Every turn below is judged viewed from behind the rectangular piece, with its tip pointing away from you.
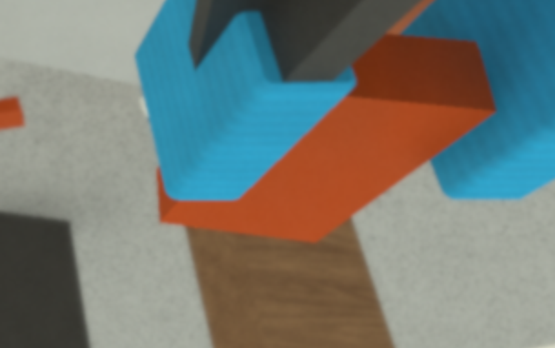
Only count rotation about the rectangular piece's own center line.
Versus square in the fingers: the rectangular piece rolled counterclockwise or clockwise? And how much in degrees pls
clockwise, 8°
